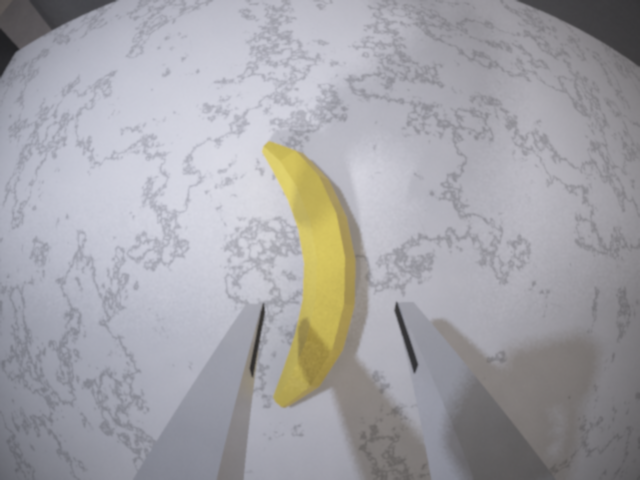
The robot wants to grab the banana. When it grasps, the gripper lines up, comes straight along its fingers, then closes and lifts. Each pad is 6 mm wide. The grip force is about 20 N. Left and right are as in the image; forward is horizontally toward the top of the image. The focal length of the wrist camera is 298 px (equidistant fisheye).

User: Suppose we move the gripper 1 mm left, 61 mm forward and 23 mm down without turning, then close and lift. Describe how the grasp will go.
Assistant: It slips out as the fingers close.

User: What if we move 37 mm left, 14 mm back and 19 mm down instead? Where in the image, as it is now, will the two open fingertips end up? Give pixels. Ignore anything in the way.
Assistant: (203, 330) and (314, 334)

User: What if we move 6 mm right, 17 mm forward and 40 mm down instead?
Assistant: (285, 278) and (385, 277)
